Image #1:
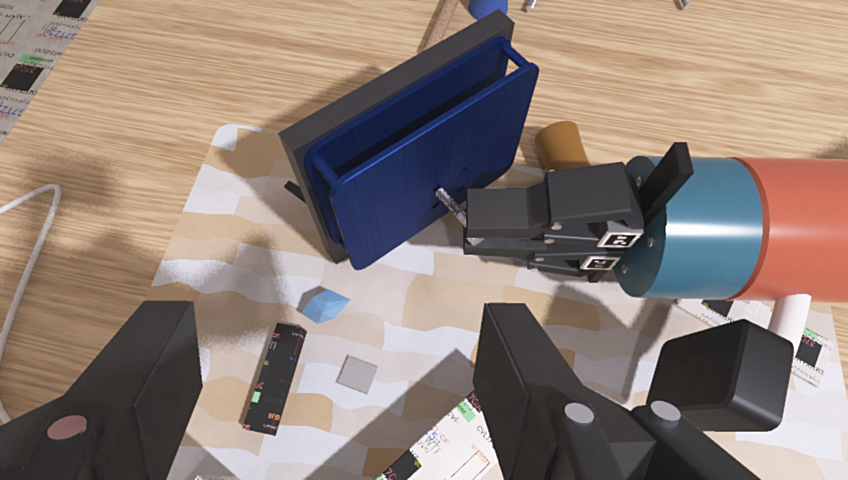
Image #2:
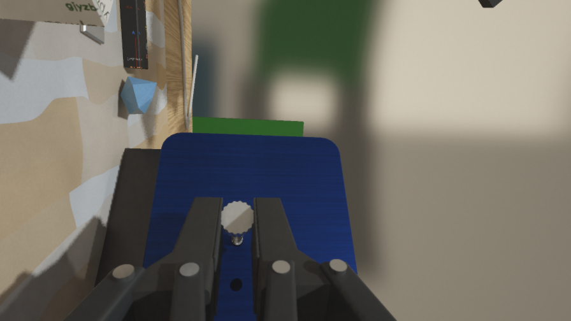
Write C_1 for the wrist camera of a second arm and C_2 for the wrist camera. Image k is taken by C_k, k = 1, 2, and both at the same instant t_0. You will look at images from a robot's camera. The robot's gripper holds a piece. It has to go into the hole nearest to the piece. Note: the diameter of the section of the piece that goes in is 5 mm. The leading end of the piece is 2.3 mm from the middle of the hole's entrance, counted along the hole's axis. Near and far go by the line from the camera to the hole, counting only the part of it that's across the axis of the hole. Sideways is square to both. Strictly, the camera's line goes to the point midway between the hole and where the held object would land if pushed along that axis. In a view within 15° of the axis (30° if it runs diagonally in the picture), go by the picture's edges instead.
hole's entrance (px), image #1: (436, 188)
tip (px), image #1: (439, 191)
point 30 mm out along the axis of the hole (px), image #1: (472, 228)
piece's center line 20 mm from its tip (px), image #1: (463, 217)
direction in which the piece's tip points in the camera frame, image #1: [-0.61, -0.72, 0.33]
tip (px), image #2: (237, 239)
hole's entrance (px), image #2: (237, 240)
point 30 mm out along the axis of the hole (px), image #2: (237, 222)
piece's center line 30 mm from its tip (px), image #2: (237, 220)
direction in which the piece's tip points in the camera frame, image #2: [-0.14, 0.45, 0.88]
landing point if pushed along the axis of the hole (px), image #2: (237, 240)
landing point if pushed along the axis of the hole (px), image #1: (436, 188)

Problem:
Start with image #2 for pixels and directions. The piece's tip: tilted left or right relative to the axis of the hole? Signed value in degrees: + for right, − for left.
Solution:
0
